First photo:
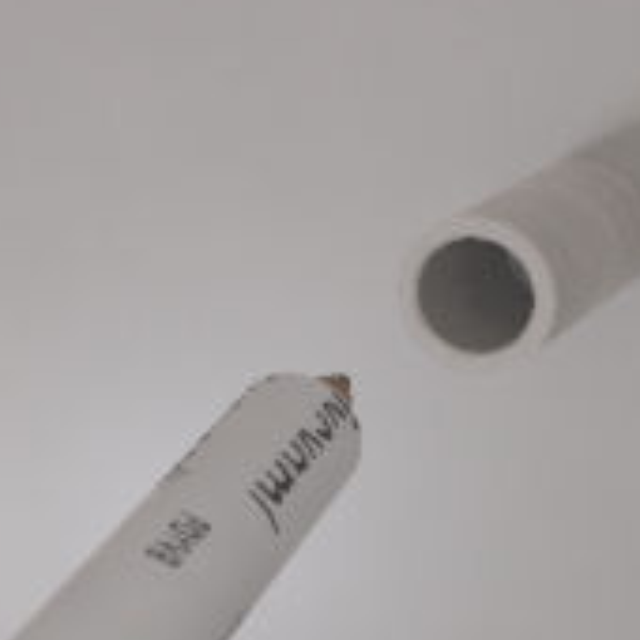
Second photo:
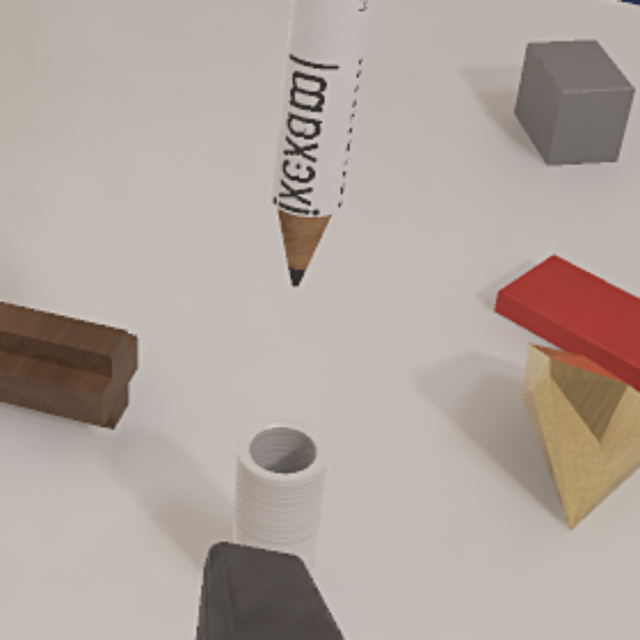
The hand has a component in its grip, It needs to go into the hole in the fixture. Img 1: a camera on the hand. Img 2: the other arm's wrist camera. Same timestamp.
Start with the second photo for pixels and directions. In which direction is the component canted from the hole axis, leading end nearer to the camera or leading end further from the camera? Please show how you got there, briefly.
Leading end at [295, 285]
30 mm back along its center line: [314, 130]
If it were straight, that would be at [306, 139]
The difference has a component of 11.4 px further from the camera
At about 3.05 px/mm, that's 11.4 / 3.05 = 3.7 mm
Its back end leans asin(3.7 / 30) = 7° that way, so its leading end points nearer to the camera
=> Nearer
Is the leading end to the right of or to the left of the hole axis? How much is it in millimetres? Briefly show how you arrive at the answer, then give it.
Leading end at [295, 285], hole at [283, 448]
Gap along the axis ≈ 40.2 mm
Pushed straight in, it lands at [282, 447]
Its miss has a component of 0.1 px to the left
Scale that way ≈ 5.03 px/mm
Offset = 0.1 / 5.03 = 0.0 mm
=> 0.0 mm
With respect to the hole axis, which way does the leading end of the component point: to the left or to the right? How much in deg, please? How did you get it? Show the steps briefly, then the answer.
Leading end at [295, 285]
30 mm back along its center line: [314, 130]
If it were straight, that would be at [306, 139]
The difference has a component of 7.9 px to the right
At about 6.02 px/mm, that's 7.9 / 6.02 = 1.3 mm
Its back end leans asin(1.3 / 30) = 2° that way, so its leading end points to the left
=> 2 degrees left
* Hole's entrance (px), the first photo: [473, 296]
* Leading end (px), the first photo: [343, 380]
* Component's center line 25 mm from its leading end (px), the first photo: [270, 466]
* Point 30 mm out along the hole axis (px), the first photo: [378, 356]
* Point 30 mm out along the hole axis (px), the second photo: [291, 330]
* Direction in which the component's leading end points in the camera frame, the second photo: [-0.07, 0.83, 0.55]
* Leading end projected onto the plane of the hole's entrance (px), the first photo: [475, 296]
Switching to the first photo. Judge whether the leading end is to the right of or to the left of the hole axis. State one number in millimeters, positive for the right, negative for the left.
0.2
